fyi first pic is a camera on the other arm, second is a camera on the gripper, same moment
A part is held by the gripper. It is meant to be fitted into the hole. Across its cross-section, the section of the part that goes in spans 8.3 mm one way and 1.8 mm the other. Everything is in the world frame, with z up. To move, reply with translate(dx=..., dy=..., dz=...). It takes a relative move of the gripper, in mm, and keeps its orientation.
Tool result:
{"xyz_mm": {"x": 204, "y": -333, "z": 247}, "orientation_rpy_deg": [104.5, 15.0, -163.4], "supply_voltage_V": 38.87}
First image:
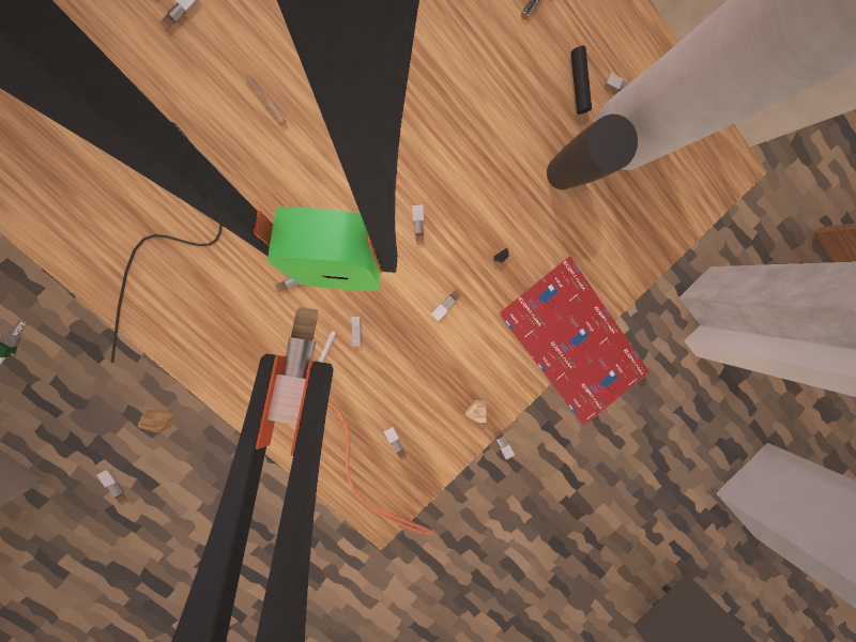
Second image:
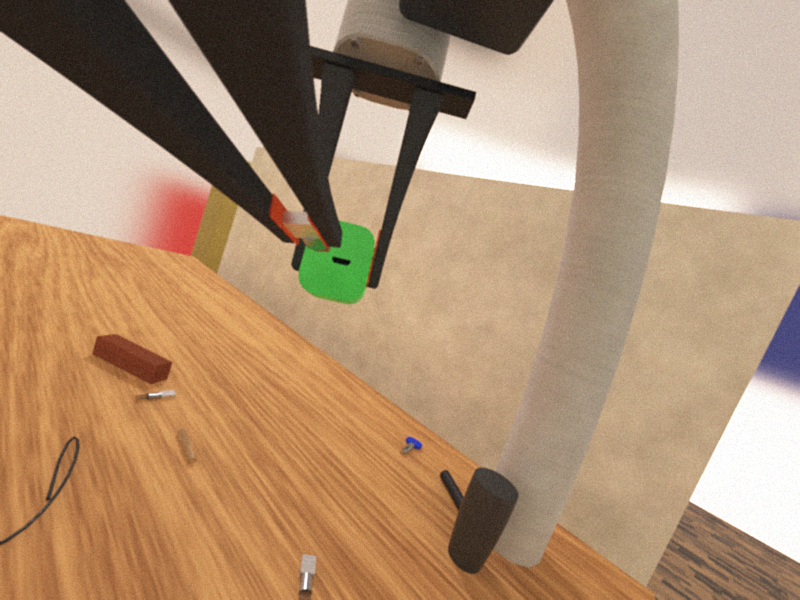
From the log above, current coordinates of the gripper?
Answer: {"x": 204, "y": -333, "z": 247}
